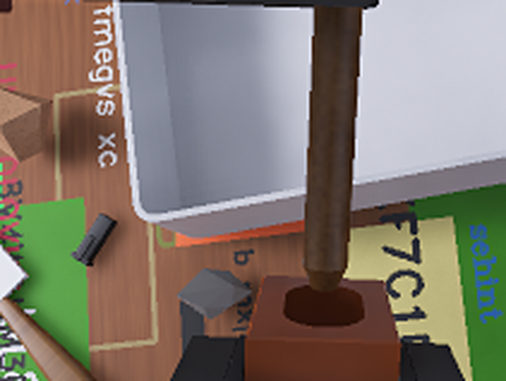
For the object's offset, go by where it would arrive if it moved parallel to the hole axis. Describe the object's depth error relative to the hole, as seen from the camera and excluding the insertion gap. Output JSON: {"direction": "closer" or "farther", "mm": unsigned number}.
{"direction": "closer", "mm": 3.2}

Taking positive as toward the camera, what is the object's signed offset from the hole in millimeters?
+3.2 mm
